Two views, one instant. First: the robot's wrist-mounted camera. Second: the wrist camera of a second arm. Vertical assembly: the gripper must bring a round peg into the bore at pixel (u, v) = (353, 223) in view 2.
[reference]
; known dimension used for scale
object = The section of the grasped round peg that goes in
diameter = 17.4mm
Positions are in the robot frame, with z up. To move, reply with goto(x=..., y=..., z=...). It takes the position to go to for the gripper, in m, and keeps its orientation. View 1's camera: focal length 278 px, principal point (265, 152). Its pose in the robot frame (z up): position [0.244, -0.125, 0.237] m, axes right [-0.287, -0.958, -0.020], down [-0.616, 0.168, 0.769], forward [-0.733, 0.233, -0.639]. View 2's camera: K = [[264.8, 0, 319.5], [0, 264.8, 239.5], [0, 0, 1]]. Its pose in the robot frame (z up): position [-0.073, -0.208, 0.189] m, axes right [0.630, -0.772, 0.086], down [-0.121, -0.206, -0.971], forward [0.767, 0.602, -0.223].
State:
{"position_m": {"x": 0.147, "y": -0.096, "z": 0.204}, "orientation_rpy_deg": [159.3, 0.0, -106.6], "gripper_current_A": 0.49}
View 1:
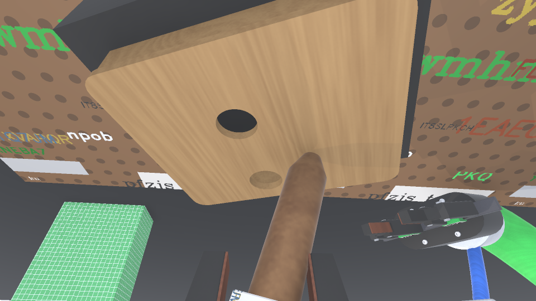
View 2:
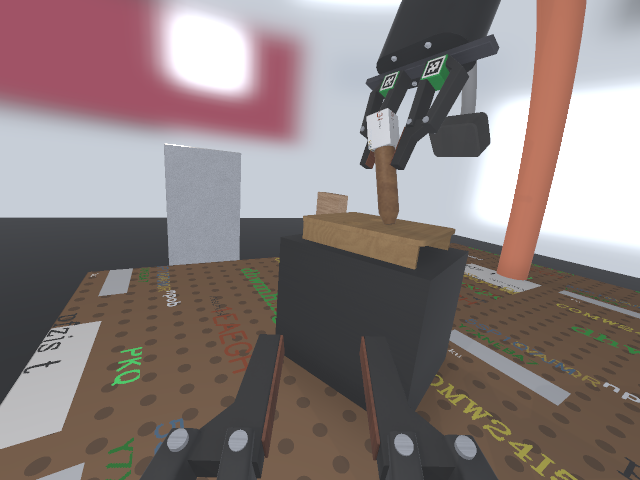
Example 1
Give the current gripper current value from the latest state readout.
0.49 A

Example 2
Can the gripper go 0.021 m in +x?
goto(x=0.168, y=-0.096, z=0.204)
